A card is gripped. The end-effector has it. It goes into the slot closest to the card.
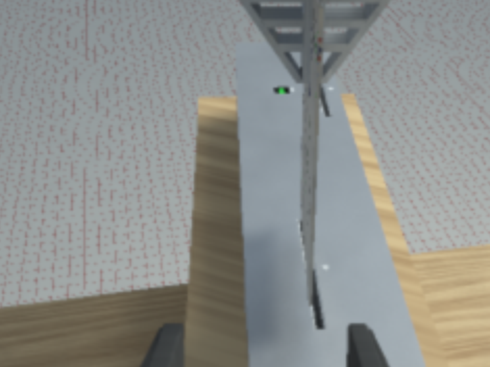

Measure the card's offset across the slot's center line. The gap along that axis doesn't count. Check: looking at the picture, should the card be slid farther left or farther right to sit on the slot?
Farther right

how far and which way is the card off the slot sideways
1.8 mm left

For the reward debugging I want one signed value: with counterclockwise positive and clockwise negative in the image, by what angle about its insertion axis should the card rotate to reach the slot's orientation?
3°
